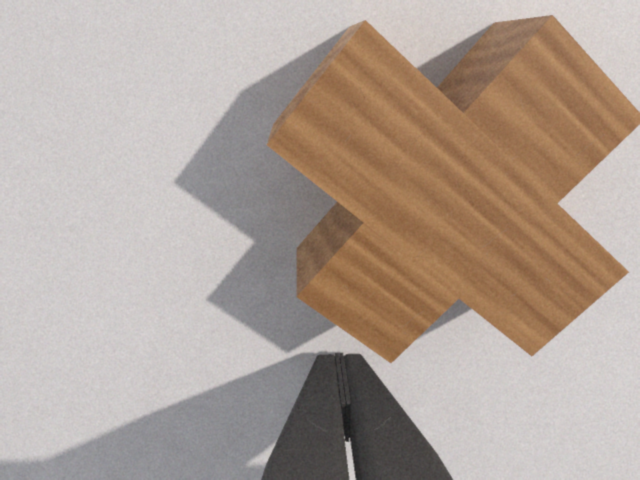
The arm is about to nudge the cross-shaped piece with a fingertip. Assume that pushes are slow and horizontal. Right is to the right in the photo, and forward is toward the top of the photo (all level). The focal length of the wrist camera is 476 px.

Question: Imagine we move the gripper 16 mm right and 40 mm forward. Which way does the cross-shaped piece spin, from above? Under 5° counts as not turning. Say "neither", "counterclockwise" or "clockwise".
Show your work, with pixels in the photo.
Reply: The push goes from [338, 370] to [406, 235].
In the photo, it goes mostly up.
The center of mass is at [442, 194]. Projected to the push's height, it's at [431, 183].
The push's line passes through the center of mass.
Pushing up, through the center of mass, slides it with almost no turn.
Answer: neither

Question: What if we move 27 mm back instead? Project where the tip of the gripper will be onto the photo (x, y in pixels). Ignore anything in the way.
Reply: [336, 444]

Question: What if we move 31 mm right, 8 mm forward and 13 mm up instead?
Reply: [469, 373]
